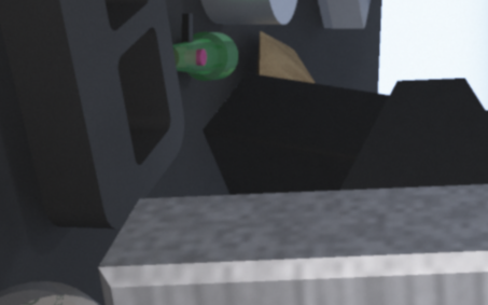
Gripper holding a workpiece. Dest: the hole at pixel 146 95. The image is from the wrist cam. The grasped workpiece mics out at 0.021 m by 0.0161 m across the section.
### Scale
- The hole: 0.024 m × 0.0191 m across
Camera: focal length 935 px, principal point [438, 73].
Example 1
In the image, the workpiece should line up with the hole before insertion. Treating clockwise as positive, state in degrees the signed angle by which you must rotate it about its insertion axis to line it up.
+17°

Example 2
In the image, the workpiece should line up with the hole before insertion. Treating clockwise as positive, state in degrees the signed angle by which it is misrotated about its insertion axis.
-17°

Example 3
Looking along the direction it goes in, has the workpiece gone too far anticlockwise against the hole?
Yes

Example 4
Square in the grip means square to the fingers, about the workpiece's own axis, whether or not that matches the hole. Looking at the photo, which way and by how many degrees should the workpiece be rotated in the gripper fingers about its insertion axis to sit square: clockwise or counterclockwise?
clockwise, 21°

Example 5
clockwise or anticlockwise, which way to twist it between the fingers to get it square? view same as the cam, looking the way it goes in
clockwise

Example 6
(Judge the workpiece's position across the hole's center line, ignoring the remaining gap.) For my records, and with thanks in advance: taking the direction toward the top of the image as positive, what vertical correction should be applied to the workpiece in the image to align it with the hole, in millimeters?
+8.4 mm

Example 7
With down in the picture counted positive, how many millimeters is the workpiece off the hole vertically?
8.4 mm

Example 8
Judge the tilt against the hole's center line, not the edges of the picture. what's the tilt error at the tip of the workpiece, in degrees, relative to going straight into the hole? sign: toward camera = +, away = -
-15°

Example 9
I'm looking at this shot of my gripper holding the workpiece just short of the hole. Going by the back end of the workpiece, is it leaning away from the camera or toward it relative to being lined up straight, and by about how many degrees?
Toward the camera, 15°

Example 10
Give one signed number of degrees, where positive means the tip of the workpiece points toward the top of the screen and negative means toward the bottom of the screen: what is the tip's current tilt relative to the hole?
8

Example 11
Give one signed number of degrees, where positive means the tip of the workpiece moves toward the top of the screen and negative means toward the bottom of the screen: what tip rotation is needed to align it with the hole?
-8

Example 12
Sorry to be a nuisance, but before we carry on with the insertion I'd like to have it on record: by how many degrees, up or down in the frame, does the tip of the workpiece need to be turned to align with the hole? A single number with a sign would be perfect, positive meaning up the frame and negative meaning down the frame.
-8°

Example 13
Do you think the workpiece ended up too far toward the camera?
Yes

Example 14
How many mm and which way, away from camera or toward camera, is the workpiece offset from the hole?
15.8 mm toward the camera.
